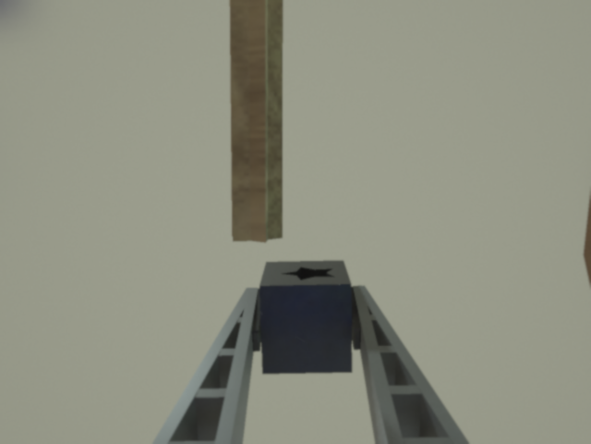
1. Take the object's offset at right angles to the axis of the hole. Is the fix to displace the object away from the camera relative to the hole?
Yes

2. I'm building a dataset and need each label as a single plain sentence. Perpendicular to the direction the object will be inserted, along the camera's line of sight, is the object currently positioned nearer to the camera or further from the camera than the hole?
It is positioned nearer to the camera.

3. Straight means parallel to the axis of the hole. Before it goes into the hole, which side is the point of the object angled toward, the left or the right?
It's angled toward the left.

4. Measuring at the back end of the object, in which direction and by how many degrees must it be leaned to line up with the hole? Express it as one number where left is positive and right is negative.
+2°

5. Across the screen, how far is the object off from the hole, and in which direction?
17.3 mm to the left

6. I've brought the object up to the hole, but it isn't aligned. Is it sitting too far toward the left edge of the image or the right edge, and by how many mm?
The left edge, 17.3 mm

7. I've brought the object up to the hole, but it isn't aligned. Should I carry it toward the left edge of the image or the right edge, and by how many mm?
The right edge, 17.3 mm
